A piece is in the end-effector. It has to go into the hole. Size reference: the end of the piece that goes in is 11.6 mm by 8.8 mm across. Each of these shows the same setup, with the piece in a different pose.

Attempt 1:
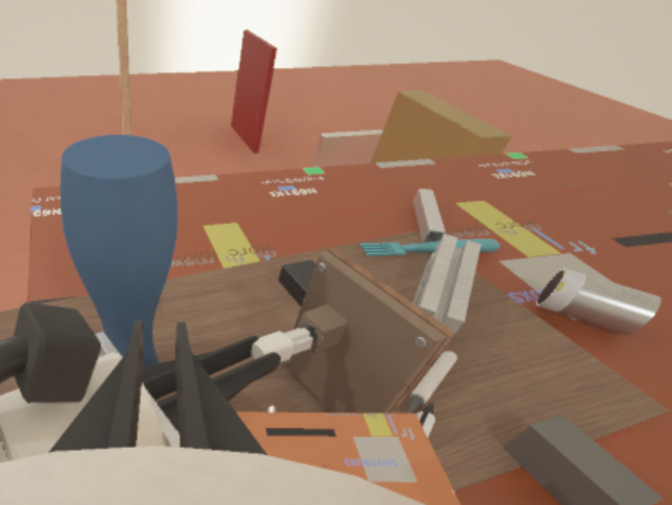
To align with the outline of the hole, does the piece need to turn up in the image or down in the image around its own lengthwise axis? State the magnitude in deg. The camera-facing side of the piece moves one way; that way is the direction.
Down, 7.3 degrees
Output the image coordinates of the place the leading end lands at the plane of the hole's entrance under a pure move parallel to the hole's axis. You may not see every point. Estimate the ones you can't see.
(309, 336)
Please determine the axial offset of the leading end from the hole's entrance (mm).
3.2 mm

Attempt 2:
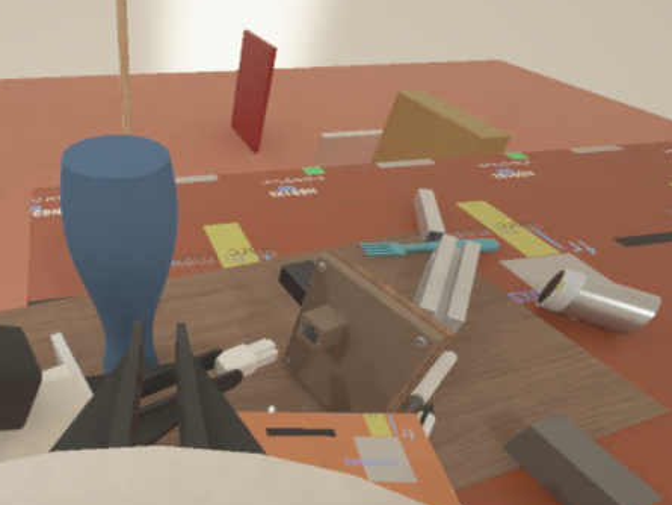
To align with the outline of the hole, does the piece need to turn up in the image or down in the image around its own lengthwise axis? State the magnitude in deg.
0.0 degrees
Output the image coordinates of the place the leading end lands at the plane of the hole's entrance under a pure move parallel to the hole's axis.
(309, 333)
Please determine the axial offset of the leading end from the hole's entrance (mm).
27.5 mm

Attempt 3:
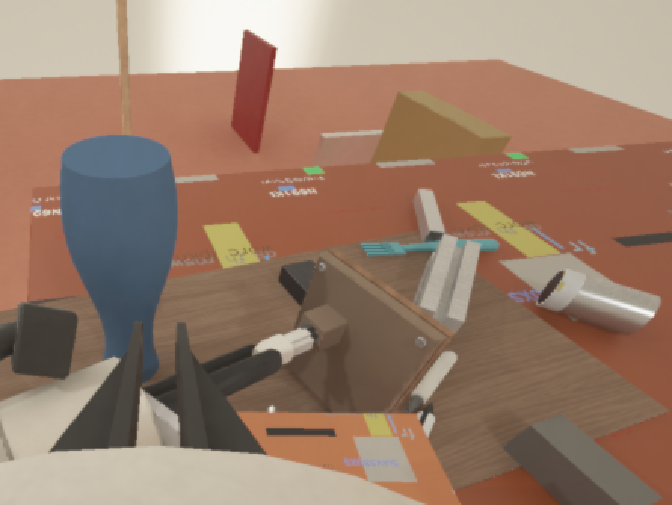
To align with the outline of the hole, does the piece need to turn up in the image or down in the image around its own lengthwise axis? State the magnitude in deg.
Down, 3.5 degrees
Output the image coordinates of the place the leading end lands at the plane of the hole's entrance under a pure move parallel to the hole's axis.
(309, 336)
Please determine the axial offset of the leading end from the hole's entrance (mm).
2.6 mm

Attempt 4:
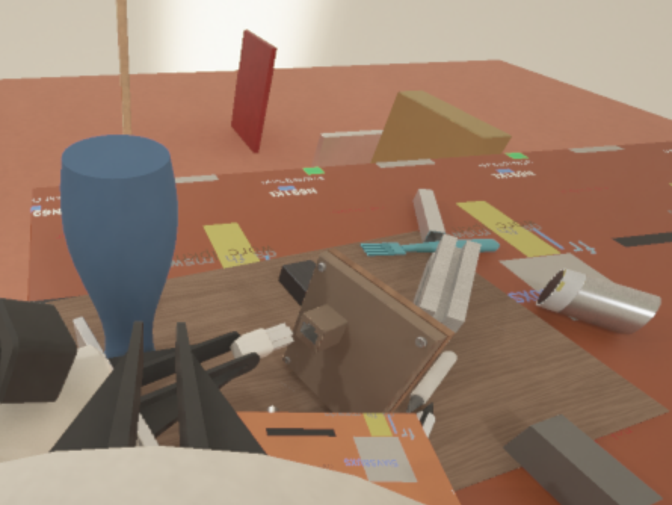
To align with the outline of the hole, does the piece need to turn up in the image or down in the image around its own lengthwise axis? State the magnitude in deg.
Up, 24.0 degrees
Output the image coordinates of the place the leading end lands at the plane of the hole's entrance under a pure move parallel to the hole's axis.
(304, 327)
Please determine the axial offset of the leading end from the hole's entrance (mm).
12.8 mm

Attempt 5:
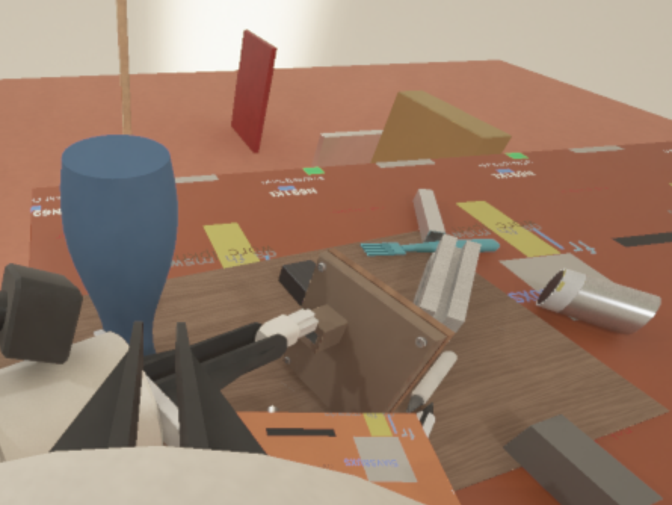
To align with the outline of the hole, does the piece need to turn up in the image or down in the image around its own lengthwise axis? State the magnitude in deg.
Down, 0.7 degrees
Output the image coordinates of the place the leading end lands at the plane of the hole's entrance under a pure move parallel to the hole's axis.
(315, 316)
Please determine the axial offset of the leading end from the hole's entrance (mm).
4.8 mm
